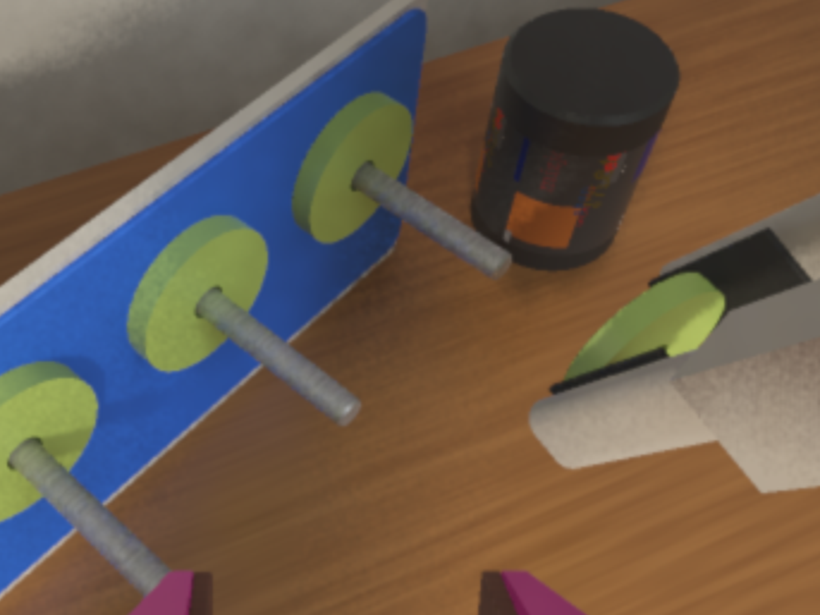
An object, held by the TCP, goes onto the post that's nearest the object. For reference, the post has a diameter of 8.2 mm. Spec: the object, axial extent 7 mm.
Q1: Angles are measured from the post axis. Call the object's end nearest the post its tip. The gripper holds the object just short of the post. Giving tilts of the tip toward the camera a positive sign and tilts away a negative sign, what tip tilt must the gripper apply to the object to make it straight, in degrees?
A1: +11°

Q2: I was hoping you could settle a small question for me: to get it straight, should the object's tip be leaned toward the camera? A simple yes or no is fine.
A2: Yes

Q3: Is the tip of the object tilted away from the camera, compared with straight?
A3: Yes

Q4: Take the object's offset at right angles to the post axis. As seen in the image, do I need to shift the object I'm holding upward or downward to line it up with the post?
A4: downward

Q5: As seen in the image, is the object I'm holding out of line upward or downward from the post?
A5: upward

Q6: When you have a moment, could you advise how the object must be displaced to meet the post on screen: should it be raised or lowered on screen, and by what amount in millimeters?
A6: Lowered, 2.6 mm

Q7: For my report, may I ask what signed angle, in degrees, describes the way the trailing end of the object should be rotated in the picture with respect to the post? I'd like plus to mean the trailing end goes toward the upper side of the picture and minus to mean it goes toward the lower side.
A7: +11°
